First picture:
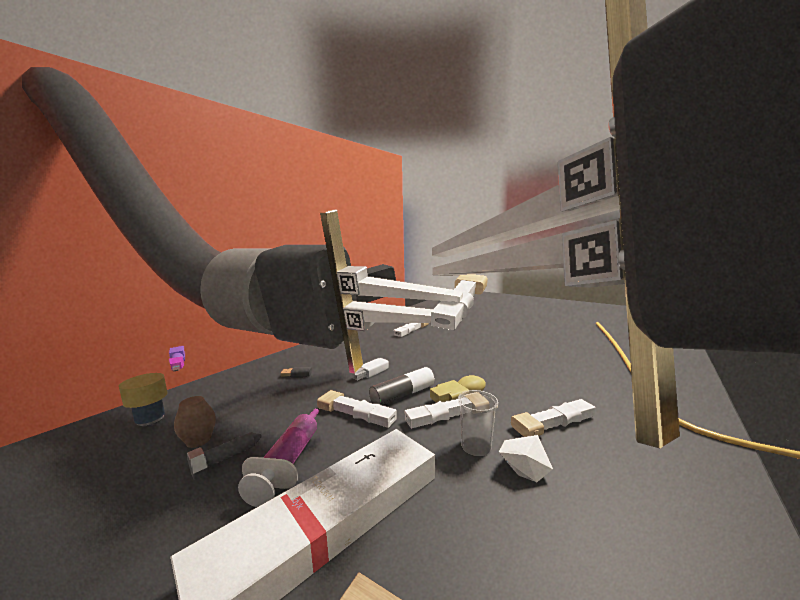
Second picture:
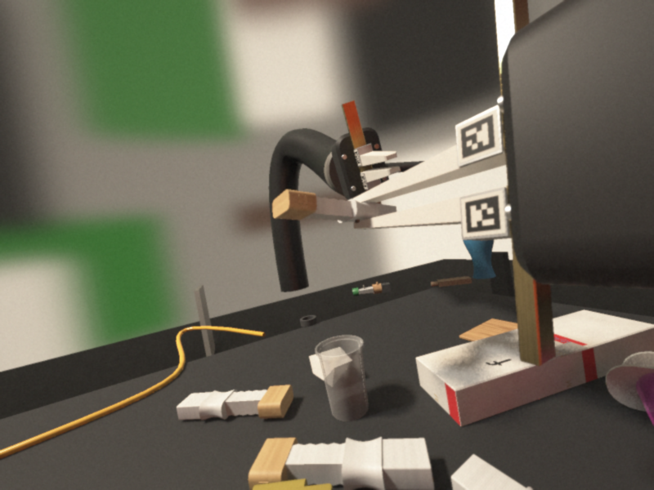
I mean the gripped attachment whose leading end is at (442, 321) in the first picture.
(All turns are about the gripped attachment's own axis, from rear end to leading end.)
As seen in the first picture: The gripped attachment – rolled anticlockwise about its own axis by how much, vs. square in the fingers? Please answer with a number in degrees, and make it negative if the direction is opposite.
-5
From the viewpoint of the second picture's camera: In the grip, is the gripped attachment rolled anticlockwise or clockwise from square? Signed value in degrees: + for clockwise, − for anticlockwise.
-5
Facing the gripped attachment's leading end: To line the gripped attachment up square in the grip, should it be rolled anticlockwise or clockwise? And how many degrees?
5° anticlockwise
